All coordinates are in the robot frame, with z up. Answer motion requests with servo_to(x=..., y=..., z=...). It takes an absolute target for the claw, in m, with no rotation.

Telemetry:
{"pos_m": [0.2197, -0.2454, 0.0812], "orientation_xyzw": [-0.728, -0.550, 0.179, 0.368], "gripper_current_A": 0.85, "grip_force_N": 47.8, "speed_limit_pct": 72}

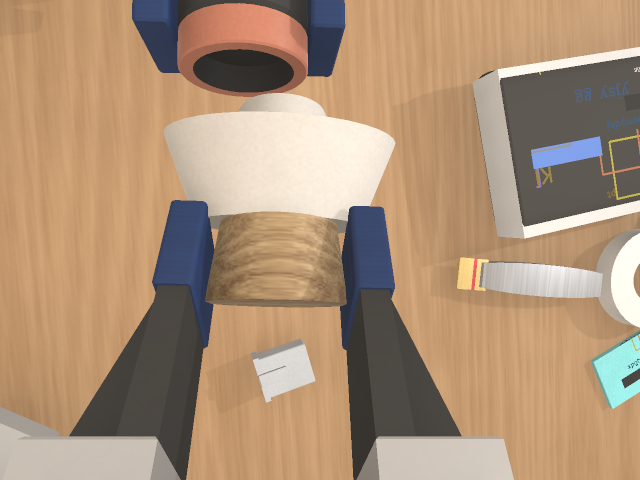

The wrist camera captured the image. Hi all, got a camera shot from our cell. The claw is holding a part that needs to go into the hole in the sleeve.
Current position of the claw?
[0.2197, -0.2454, 0.0812]
